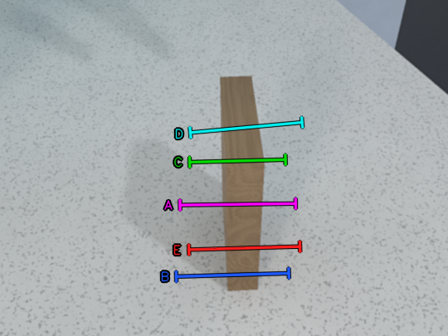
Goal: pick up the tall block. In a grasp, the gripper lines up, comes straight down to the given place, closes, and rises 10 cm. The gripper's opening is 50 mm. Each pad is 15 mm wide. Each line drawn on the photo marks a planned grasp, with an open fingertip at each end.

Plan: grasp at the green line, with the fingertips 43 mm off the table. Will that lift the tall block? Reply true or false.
true
